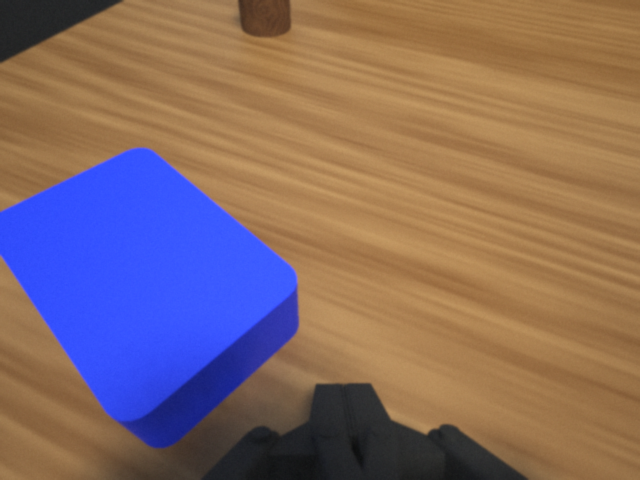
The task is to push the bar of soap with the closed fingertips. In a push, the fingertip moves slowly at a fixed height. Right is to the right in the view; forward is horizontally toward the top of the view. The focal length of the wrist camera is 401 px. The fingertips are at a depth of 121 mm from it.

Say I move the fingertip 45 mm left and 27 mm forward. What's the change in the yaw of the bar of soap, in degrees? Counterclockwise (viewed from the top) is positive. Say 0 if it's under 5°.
0
